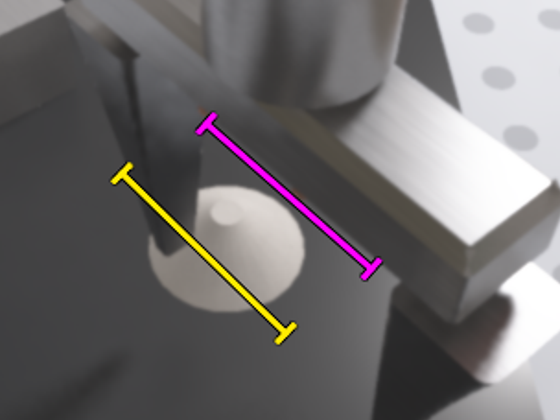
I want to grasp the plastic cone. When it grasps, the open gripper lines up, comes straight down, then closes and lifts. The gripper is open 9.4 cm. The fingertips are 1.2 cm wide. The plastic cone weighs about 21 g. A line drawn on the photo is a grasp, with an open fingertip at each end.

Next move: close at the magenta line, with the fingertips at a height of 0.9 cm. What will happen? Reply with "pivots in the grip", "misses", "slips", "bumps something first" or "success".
misses
